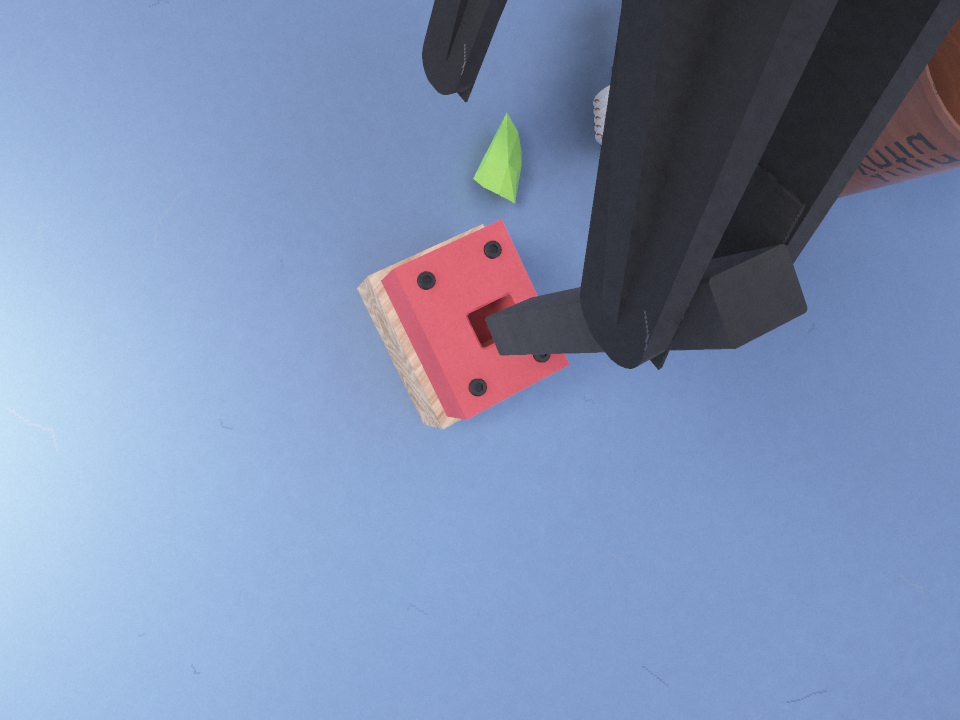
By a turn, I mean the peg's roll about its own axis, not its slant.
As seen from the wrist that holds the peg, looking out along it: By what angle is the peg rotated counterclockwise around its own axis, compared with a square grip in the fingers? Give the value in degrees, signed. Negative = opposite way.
-3

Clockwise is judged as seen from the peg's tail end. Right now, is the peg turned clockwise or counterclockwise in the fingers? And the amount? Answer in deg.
Clockwise, 3°
